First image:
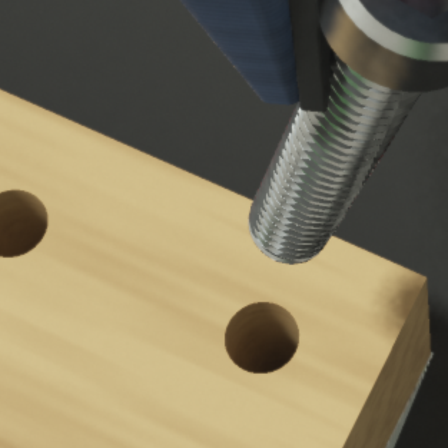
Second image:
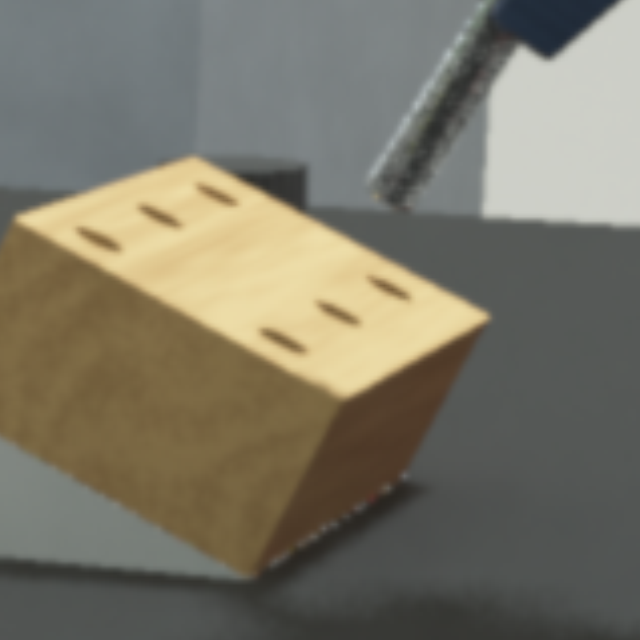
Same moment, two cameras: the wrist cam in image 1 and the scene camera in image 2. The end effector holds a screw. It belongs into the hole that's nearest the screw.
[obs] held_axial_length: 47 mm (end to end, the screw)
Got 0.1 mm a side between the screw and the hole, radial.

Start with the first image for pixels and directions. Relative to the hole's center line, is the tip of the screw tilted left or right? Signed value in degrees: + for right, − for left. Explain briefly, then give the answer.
Tip at [288, 225]
30 mm back along its center line: [364, 84]
If it were straight, that would be at [246, 79]
The difference has a component of 109.7 px right
At about 13.42 px/mm, that's 109.7 / 13.42 = 8.2 mm
Its rear end leans asin(8.2 / 30) = 16° that way, so its tip points left
Answer: -16

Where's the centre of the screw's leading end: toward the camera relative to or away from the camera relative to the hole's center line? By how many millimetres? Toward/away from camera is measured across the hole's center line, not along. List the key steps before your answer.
The first image: tip at [288, 225], hole at [261, 337]
The second image: tip at [390, 194], hole at [283, 341]
Let g be the gap along the axis, d the offset away from the first image's camera, and s the offset to the right in the first image
s ≈ 6.2 mm
In the first image it looks 8.7 mm out along the axis: 0.32 g + 0.95 d - 0.06 s = 8.7
In the second image it looks 25.4 mm out along the axis: 0.97 g + 0.14 d - 0.19 s = 25.4
Solving: g = 27.4 mm, d = 0.3 mm
Answer: Away, 0.3 mm

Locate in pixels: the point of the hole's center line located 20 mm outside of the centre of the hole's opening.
[237, 277]

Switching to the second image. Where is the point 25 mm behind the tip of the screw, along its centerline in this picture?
[477, 59]

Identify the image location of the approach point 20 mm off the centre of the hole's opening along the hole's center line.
[345, 221]

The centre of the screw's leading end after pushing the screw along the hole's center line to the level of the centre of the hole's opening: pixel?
[303, 359]

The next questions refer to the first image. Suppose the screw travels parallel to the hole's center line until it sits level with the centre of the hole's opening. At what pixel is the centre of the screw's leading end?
[314, 315]
